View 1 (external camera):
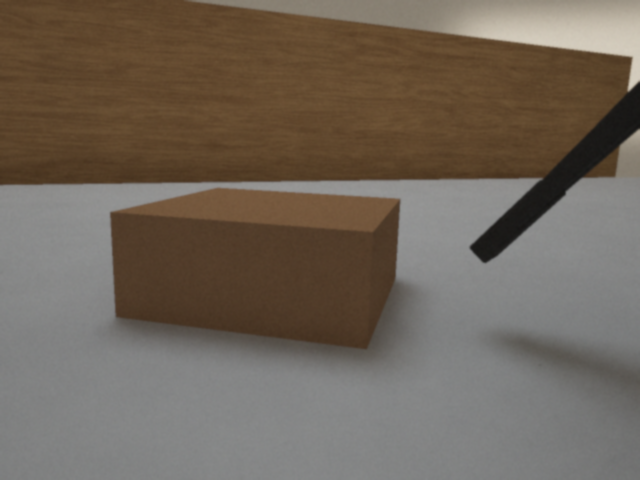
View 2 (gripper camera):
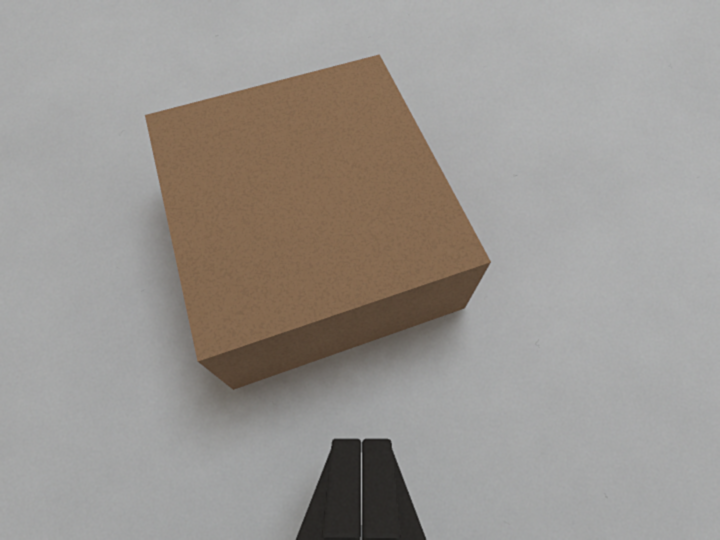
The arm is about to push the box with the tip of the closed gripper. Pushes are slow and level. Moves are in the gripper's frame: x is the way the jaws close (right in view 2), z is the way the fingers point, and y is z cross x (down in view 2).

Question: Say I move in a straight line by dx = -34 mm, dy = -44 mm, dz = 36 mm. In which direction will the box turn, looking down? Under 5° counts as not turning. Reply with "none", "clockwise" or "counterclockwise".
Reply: clockwise

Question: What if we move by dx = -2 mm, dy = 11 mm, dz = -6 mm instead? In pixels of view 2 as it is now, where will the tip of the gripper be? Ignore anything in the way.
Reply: [354, 500]

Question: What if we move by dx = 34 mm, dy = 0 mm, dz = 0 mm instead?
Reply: [491, 451]

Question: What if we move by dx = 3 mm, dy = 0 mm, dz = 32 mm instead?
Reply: [372, 390]

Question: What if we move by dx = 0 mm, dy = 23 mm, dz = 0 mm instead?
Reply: [361, 524]
